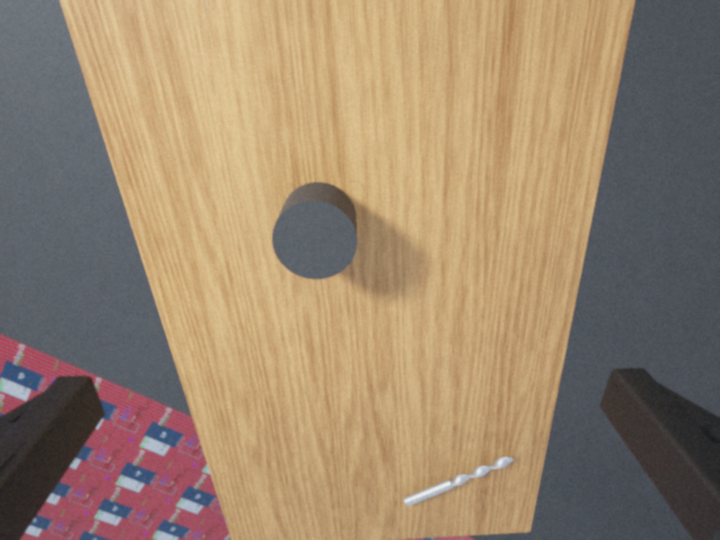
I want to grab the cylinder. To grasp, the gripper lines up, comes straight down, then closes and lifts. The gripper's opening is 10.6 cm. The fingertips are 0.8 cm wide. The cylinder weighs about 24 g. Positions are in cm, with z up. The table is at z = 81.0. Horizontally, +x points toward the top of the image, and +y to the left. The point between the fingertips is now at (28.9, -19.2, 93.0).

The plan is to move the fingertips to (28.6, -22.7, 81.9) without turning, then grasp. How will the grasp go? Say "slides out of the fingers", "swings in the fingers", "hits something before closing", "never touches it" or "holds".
hits something before closing
